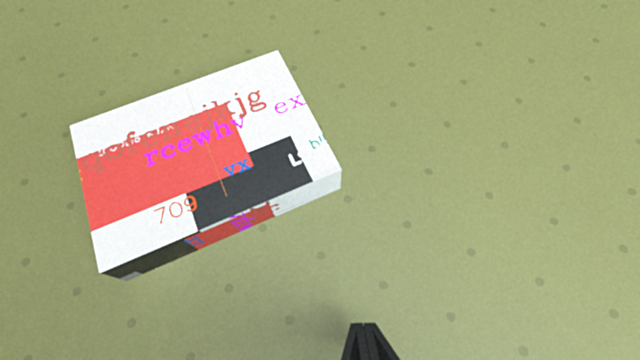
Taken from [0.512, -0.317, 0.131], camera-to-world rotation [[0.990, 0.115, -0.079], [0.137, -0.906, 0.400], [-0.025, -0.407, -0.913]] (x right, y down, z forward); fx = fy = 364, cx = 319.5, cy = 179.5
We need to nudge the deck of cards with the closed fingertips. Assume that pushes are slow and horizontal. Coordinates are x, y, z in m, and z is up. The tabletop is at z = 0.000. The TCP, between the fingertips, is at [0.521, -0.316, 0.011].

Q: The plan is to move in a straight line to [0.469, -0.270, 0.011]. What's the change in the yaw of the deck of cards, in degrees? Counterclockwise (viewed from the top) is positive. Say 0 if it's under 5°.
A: 0

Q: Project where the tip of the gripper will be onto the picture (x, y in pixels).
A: [229, 183]
